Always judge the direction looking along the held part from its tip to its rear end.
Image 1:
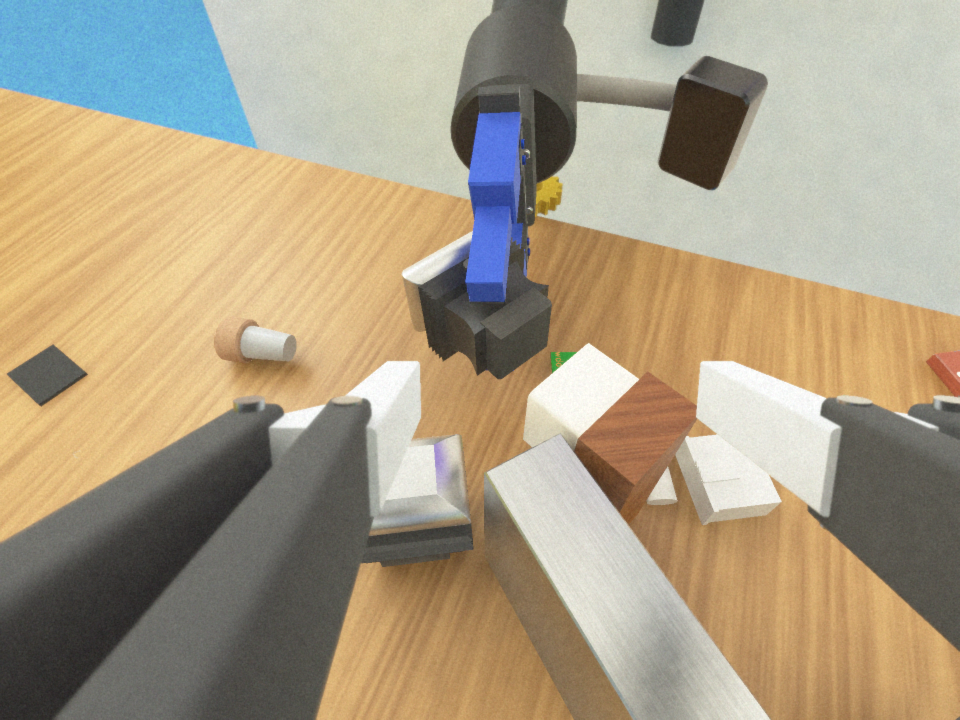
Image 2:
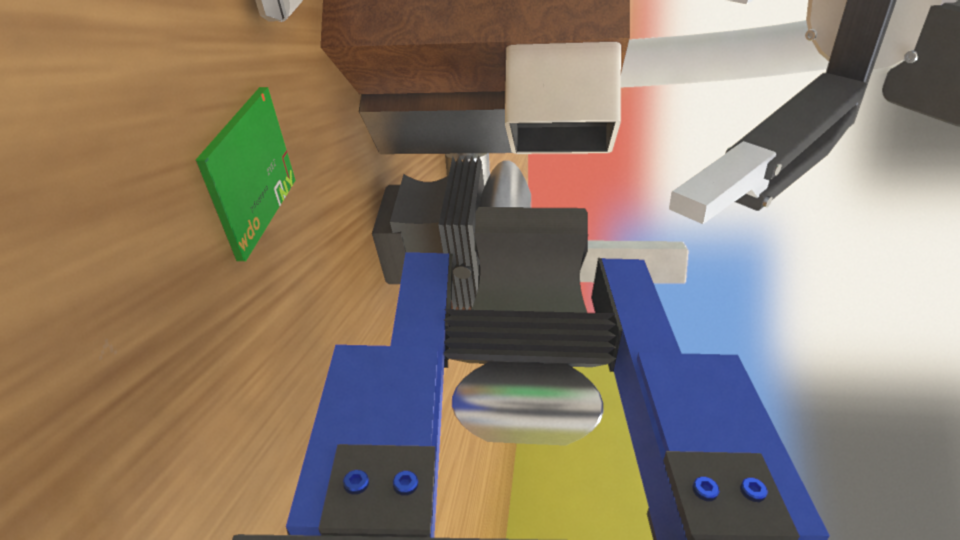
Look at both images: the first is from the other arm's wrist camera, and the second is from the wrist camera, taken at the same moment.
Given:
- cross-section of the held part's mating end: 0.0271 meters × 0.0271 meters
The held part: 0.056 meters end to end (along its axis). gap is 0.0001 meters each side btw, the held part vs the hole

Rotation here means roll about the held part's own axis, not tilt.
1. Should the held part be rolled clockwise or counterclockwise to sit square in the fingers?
Counterclockwise
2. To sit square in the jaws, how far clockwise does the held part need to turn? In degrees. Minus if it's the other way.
-7.1
